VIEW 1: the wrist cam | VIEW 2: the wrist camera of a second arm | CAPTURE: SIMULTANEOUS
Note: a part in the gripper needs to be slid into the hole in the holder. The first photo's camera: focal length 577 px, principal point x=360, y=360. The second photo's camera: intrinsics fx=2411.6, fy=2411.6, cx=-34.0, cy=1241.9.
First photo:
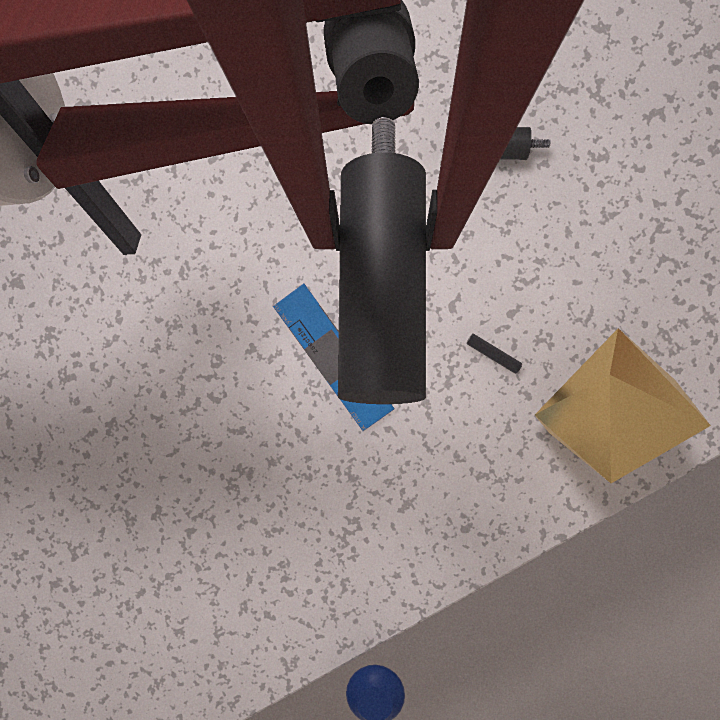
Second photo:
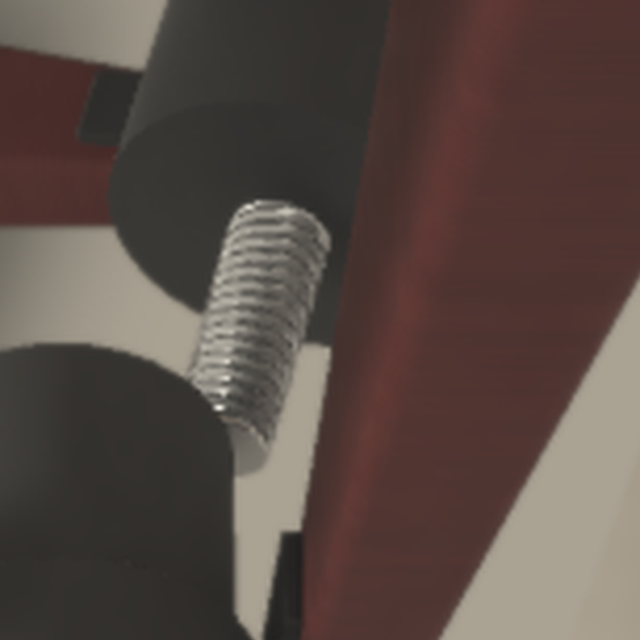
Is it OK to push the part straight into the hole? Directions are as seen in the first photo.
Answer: No. Tilt the part's tail end 10 deg right and 15 deg toward the camera, pivoting on its tip. Move the part 8.9 mm toward the camera. Then push it straight in.
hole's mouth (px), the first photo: x=378, y=90
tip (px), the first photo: x=383, y=124
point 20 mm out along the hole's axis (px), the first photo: x=389, y=149
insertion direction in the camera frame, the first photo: [-0.10, -0.87, 0.49]
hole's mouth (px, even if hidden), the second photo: x=60, y=465
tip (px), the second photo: x=218, y=448
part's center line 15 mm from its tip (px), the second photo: x=283, y=223
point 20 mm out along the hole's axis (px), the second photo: x=63, y=201
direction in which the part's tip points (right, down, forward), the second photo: [-0.27, 0.94, -0.22]
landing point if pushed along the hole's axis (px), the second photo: x=218, y=461
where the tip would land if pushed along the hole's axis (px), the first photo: x=383, y=121
